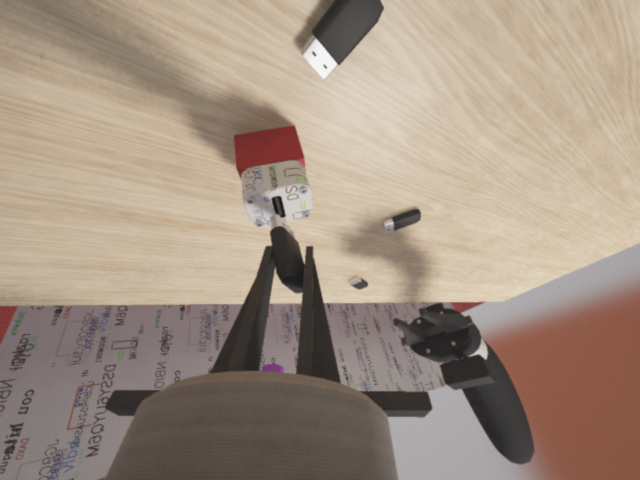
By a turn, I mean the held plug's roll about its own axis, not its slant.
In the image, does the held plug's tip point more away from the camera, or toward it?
Away

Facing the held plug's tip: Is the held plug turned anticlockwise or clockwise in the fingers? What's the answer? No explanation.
Clockwise

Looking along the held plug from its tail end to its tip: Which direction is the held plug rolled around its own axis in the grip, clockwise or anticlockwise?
Anticlockwise

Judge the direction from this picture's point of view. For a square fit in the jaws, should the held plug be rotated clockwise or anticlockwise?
Clockwise
